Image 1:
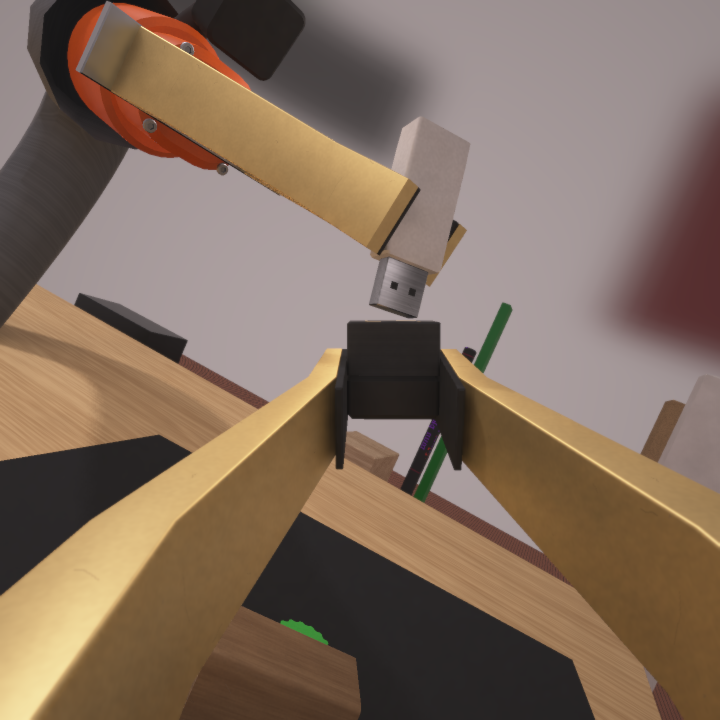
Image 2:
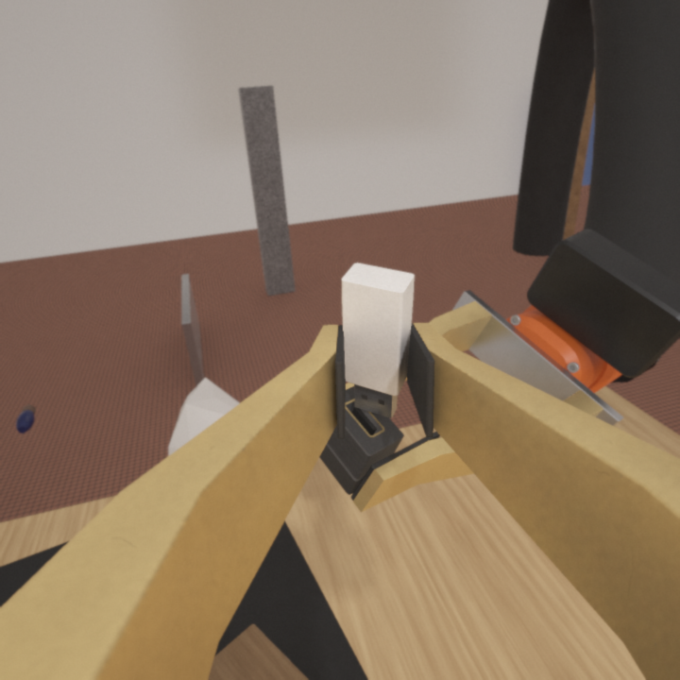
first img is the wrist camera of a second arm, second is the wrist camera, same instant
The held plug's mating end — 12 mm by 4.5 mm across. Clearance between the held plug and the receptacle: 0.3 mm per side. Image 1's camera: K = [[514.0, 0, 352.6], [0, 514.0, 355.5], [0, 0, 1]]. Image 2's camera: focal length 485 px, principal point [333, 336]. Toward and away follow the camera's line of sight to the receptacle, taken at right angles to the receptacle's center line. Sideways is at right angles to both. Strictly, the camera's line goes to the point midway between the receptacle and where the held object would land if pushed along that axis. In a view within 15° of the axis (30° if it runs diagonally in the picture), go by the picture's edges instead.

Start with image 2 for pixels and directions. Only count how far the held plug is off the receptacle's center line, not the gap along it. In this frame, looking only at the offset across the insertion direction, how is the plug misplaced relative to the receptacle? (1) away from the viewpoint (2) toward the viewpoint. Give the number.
1

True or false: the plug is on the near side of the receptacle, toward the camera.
False

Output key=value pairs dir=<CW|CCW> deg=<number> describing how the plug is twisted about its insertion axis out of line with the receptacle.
dir=CCW deg=27

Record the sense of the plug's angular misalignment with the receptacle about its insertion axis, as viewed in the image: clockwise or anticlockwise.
anticlockwise

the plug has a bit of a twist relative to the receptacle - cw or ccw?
ccw

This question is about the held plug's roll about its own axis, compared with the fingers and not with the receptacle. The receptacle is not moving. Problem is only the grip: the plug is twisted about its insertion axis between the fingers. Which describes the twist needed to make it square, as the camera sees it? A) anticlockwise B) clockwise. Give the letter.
A

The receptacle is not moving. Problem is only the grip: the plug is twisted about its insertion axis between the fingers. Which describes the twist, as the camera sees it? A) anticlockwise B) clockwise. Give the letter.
B

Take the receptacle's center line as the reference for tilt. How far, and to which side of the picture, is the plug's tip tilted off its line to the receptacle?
17° to the right

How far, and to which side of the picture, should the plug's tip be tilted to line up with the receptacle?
17° to the left

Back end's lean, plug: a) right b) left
b

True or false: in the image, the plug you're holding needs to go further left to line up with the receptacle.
True

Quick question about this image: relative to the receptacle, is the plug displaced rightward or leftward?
It's displaced rightward.

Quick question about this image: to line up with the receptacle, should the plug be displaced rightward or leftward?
It should be displaced leftward.
